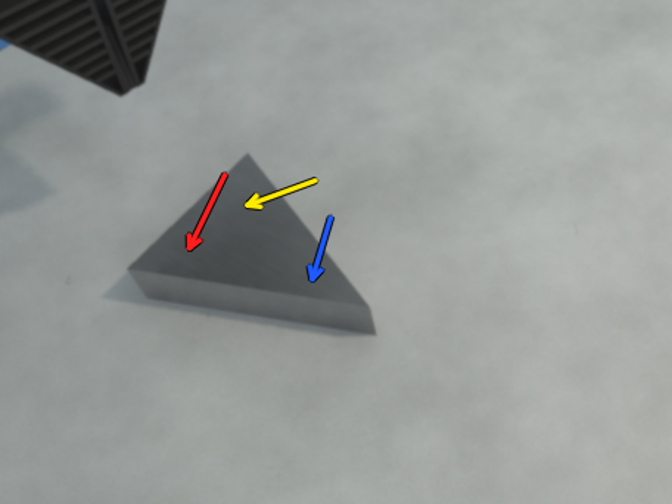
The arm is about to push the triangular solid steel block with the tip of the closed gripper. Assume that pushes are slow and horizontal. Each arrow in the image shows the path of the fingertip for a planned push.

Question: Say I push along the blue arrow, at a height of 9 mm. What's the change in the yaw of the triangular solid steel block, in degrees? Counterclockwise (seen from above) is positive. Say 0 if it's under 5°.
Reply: -26
